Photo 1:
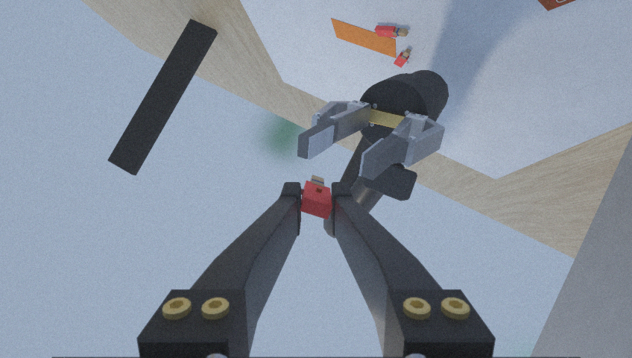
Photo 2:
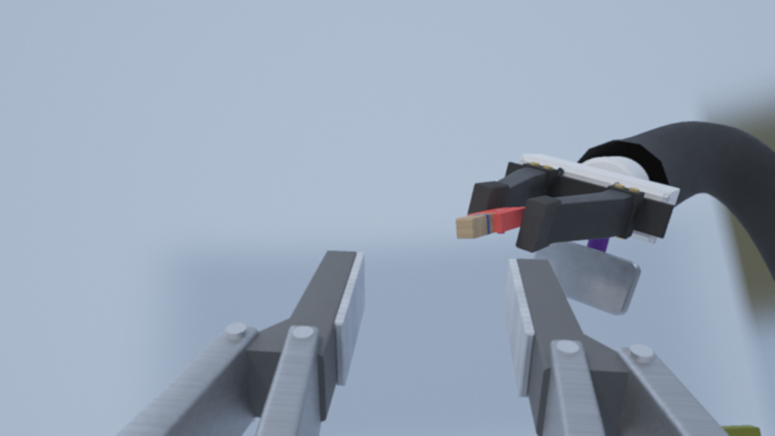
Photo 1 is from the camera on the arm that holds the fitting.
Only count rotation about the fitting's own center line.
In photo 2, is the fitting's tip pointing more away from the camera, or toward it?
toward
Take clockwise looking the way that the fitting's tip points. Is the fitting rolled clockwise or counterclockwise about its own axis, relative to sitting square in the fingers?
clockwise
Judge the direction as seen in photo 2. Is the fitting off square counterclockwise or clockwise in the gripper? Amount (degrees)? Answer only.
counterclockwise, 19°
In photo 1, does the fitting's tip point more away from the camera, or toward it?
away
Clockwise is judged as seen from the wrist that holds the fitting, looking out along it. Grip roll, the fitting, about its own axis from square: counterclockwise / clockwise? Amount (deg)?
clockwise, 19°
